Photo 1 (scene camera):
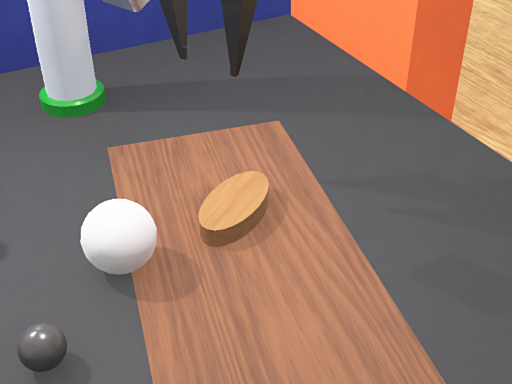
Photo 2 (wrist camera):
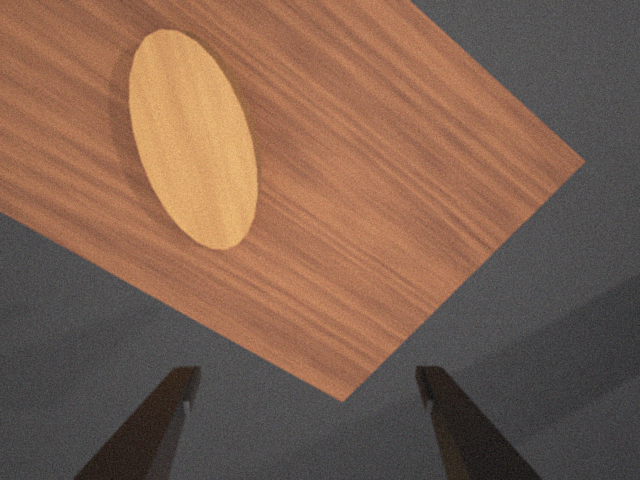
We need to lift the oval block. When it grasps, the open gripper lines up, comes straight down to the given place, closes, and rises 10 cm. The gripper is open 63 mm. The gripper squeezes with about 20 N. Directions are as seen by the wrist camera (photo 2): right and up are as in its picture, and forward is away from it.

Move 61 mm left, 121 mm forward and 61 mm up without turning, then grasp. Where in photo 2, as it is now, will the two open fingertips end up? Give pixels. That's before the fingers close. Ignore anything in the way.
[151, 201] and [262, 201]

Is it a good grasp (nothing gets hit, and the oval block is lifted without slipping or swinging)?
Yes

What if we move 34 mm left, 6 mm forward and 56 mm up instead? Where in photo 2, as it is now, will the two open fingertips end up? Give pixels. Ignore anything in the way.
[94, 181] and [300, 182]

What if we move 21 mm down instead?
[201, 441] and [415, 440]

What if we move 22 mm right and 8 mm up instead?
[277, 343] and [491, 342]

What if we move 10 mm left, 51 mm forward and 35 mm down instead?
[211, 418] and [364, 417]
